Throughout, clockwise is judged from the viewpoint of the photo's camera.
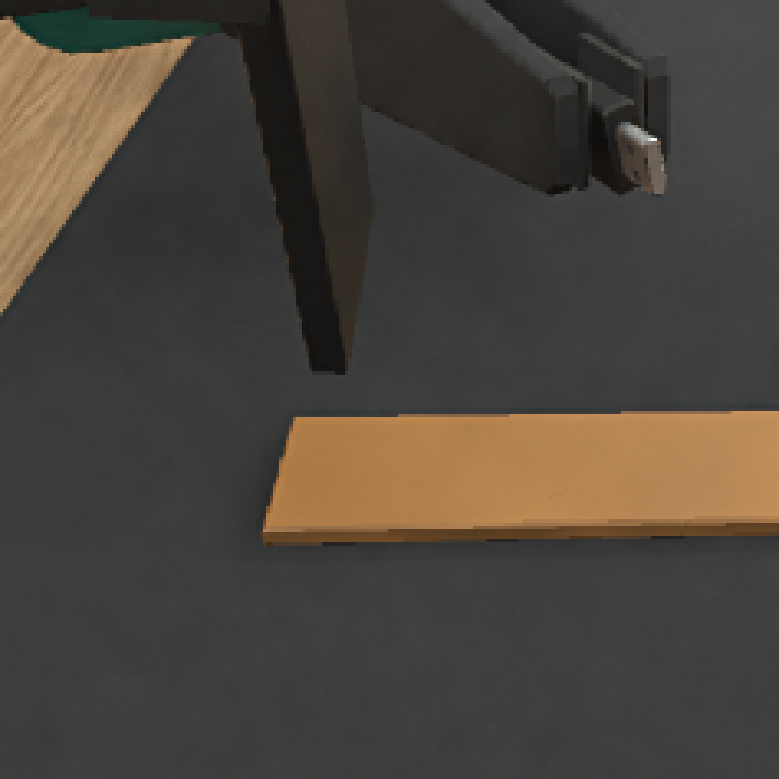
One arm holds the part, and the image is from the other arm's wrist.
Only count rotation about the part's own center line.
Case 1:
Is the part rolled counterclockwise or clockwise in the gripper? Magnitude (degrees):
12° counterclockwise

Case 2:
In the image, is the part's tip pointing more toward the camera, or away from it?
Toward
